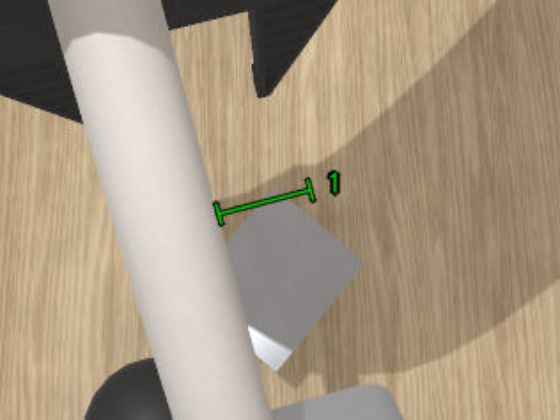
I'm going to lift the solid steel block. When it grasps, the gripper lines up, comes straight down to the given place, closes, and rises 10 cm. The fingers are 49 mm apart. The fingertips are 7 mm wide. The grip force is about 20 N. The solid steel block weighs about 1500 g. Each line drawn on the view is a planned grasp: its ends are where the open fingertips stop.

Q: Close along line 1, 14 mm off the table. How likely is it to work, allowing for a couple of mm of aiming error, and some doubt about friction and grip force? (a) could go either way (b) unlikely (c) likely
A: b
